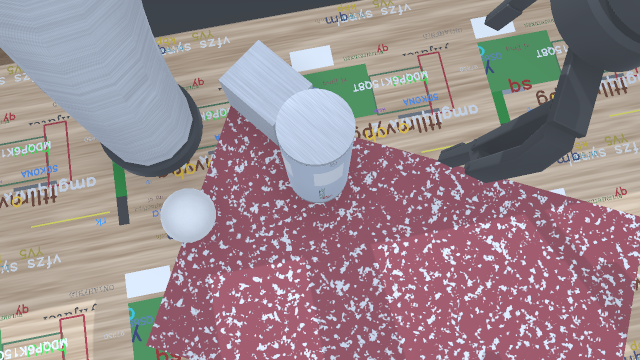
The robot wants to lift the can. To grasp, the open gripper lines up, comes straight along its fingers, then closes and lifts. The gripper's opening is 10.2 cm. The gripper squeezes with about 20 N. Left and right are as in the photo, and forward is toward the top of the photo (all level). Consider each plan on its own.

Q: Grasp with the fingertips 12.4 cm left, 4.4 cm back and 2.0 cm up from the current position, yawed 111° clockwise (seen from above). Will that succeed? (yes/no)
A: no

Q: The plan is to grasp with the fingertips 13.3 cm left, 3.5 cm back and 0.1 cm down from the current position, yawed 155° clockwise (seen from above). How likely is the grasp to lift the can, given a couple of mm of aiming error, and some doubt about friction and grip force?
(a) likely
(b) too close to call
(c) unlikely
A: c

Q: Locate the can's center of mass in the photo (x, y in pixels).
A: [317, 153]
